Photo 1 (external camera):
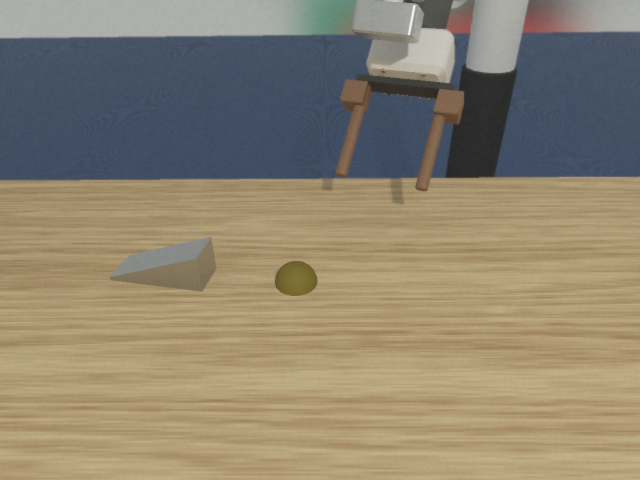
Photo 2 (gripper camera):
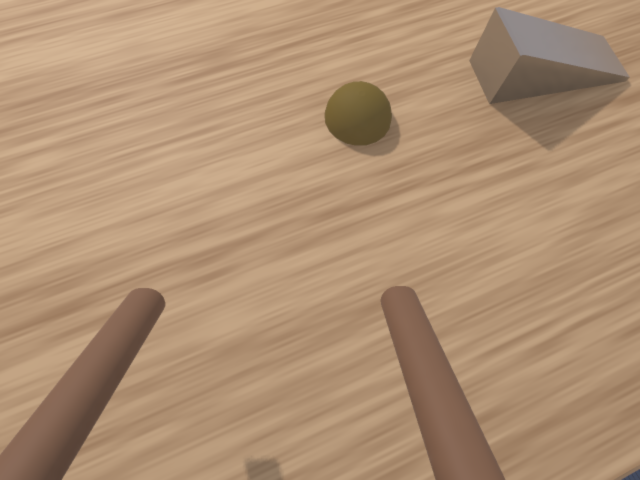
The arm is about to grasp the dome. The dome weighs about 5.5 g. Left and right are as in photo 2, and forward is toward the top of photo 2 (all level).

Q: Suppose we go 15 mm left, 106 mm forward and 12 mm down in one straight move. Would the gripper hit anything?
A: No.
